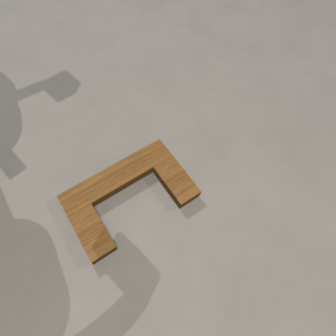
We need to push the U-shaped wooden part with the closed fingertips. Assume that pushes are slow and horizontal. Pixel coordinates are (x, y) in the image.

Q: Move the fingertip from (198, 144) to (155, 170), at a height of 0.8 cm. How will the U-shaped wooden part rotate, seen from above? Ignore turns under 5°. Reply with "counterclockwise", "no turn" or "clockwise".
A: no turn
